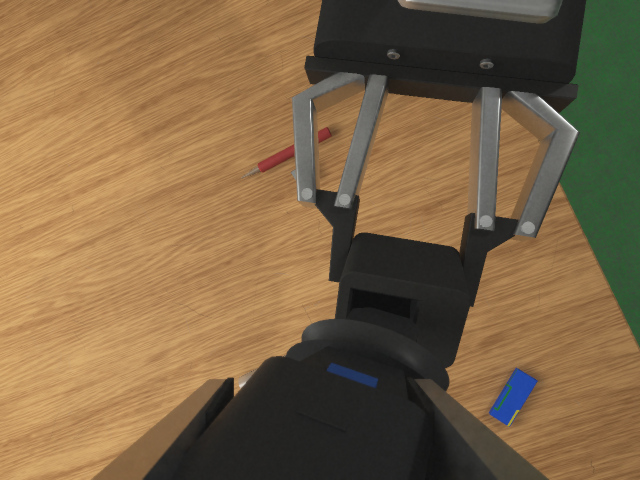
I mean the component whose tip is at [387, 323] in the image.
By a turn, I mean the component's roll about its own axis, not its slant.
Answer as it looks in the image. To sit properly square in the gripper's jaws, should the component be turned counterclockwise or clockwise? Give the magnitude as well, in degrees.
counterclockwise, 6.7 deg
